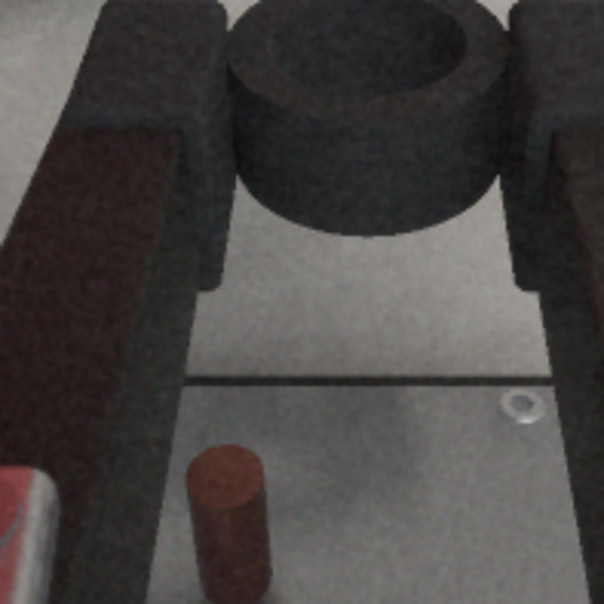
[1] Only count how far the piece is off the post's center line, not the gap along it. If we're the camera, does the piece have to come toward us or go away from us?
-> away from us
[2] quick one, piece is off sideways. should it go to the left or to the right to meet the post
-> to the left
